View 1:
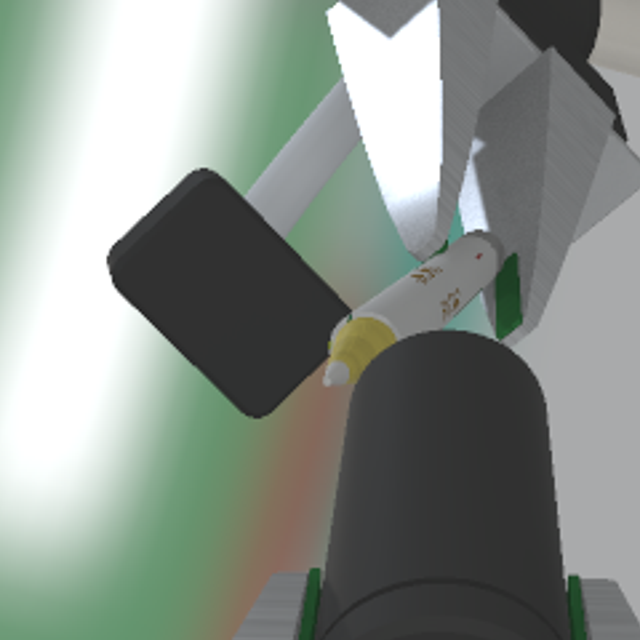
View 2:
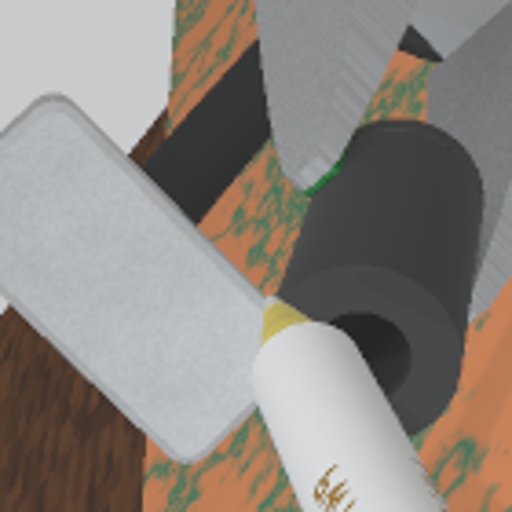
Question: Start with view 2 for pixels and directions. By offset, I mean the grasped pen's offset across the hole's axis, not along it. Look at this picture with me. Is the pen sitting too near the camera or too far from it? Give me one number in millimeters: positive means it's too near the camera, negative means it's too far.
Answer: +8.7 mm

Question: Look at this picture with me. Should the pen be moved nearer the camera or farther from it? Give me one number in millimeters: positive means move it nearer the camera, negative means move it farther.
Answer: -8.7 mm

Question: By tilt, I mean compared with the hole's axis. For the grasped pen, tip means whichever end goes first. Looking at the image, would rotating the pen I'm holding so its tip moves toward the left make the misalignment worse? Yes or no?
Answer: Yes

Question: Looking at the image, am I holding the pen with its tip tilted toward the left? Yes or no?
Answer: Yes

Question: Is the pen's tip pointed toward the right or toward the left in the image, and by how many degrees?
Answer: Toward the left, 17°

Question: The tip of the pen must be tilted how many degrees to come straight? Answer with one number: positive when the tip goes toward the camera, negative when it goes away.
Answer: +8°

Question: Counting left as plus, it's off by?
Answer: 8.9 mm

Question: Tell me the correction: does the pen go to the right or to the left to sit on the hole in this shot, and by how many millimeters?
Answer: To the right, 8.9 millimeters
